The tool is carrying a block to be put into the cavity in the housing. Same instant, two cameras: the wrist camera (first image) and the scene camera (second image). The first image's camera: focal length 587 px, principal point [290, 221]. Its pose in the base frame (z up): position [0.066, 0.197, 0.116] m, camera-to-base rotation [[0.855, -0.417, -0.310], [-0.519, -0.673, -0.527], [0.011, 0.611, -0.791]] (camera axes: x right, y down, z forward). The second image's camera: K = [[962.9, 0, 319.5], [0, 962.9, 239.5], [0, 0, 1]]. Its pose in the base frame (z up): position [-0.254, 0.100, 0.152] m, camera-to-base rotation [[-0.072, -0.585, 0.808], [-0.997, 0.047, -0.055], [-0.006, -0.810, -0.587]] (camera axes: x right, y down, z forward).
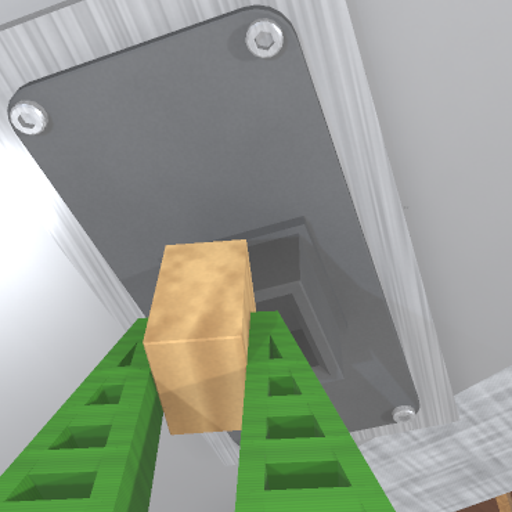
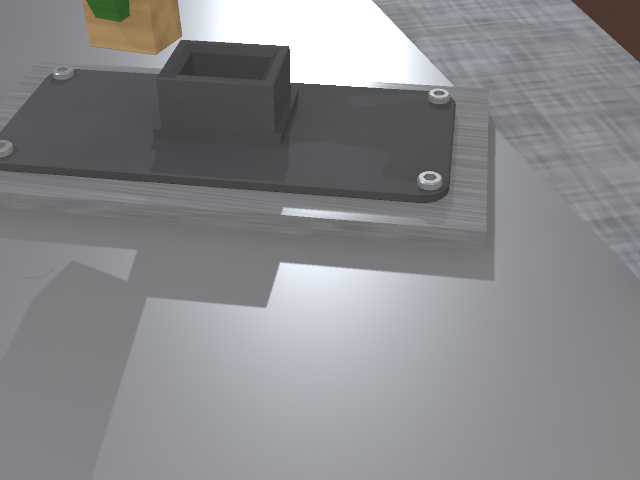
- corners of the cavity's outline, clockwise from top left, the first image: [210, 320], [286, 302], [320, 372], [251, 387]
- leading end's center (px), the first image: [214, 287]
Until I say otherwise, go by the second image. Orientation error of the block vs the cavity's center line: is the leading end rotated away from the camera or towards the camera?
towards
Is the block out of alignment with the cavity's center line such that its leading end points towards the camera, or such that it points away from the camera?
towards
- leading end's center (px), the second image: [136, 41]
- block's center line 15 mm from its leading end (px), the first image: [208, 344]
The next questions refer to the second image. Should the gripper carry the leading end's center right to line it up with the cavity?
yes
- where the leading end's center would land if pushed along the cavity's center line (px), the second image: [138, 58]
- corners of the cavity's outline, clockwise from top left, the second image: [191, 46], [271, 51], [260, 76], [176, 71]
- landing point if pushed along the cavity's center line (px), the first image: [217, 269]
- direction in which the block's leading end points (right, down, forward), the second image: [0.04, 0.83, 0.55]
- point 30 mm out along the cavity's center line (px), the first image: [264, 473]
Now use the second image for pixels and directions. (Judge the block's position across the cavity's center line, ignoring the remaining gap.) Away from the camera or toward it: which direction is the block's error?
Away from the camera.
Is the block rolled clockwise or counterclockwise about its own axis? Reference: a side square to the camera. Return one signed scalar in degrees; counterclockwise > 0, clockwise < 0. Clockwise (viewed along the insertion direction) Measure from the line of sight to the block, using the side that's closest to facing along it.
-36
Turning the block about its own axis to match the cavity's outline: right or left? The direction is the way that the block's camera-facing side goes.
right
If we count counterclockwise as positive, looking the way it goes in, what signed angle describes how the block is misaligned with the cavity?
-15°
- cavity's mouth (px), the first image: [267, 347]
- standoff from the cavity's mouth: 5 mm
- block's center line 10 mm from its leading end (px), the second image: [131, 8]
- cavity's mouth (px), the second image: [224, 61]
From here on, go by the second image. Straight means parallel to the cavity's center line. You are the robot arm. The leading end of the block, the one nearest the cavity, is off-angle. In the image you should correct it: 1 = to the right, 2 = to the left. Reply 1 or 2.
2
